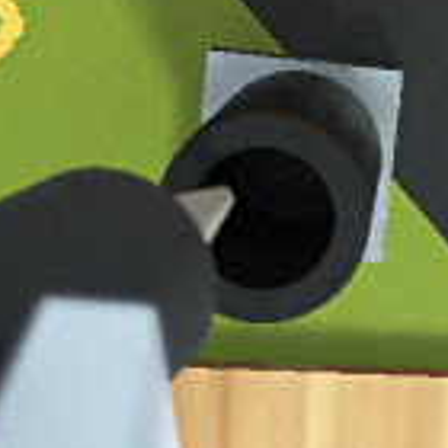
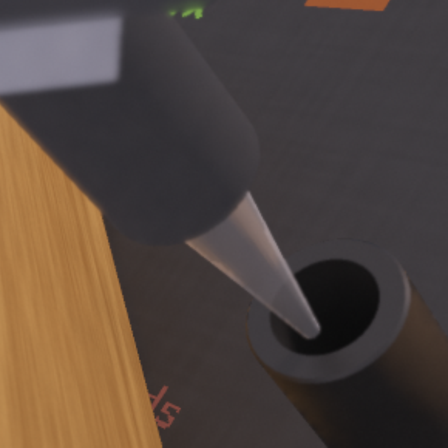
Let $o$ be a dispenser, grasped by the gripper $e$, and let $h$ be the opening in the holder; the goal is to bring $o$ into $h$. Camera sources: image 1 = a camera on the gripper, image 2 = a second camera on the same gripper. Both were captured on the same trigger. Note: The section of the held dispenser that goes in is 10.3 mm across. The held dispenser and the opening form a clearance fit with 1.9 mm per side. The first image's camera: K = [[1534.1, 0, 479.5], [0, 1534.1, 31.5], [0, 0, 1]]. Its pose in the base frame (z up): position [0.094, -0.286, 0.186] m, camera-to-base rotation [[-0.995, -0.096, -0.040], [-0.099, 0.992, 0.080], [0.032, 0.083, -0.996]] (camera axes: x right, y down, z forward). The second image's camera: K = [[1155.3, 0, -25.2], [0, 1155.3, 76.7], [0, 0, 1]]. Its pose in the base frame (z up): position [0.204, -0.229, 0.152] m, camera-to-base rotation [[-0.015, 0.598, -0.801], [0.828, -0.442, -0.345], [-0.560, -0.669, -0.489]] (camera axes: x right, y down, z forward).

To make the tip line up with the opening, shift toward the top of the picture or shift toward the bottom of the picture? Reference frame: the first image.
Down
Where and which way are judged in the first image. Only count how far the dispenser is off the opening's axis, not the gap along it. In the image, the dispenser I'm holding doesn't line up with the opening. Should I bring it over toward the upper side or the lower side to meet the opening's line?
lower
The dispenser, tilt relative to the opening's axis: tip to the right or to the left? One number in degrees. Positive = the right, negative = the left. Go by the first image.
7
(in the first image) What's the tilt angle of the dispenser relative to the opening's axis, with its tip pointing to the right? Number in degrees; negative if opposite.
7
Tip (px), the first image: (222, 197)
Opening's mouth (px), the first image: (262, 218)
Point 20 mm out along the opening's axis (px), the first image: (236, 268)
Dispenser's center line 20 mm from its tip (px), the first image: (160, 242)
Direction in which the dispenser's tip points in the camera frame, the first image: [0.09, -0.07, 0.99]
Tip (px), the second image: (311, 330)
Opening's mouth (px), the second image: (323, 306)
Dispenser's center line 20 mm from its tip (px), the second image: (240, 245)
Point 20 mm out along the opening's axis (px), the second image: (250, 204)
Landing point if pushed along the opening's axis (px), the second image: (315, 336)
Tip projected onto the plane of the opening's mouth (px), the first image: (224, 195)
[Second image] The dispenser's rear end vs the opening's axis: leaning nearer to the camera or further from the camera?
Nearer
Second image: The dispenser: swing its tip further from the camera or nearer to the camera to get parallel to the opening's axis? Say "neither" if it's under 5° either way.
Nearer
